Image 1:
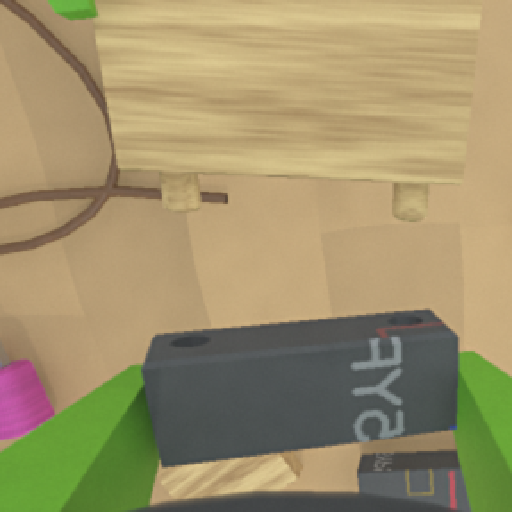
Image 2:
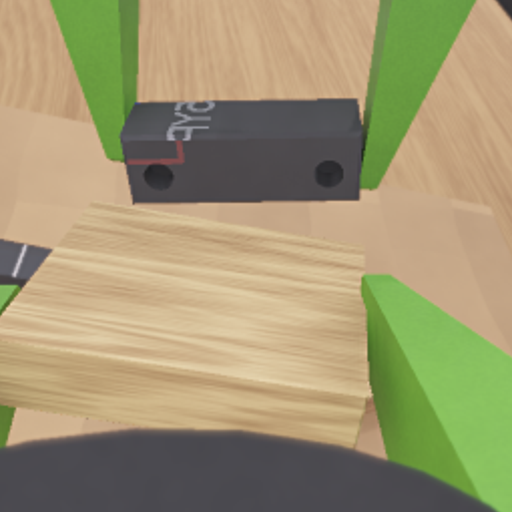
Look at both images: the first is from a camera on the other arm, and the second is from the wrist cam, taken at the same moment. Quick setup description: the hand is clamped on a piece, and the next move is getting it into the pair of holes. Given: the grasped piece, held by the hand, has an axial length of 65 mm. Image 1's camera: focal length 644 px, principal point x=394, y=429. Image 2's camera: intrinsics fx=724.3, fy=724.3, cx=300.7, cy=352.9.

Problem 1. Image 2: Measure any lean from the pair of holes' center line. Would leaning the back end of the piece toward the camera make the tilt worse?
Yes
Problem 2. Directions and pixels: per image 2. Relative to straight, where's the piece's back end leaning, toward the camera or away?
It's leaning toward the camera.
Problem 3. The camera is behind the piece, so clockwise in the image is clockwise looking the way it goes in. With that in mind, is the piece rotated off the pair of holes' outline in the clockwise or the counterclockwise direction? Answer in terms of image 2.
It's rotated off in the clockwise direction.
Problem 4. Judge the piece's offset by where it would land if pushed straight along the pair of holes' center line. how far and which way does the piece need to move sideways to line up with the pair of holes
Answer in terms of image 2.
1.1 mm right
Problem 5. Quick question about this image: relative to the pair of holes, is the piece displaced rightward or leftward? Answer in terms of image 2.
It's displaced leftward.
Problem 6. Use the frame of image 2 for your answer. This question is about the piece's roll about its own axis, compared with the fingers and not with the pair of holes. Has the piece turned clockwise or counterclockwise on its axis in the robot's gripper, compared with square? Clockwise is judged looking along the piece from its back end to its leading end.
clockwise
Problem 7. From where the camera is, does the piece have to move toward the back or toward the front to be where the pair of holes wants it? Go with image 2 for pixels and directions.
front
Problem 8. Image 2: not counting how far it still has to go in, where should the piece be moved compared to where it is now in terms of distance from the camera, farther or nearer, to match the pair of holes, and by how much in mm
nearer, 4.2 mm
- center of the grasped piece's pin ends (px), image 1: x=297, y=213
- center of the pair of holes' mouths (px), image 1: x=301, y=330
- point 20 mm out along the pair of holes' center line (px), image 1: x=291, y=229
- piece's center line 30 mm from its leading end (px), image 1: x=292, y=33
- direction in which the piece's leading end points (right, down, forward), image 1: [-0.05, 0.83, 0.55]
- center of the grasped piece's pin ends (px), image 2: x=231, y=235
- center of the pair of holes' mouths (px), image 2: x=243, y=175
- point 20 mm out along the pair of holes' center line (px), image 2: x=238, y=216
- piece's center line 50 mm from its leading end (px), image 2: x=193, y=349
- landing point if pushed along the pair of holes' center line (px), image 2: x=237, y=189
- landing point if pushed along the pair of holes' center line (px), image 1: x=308, y=324
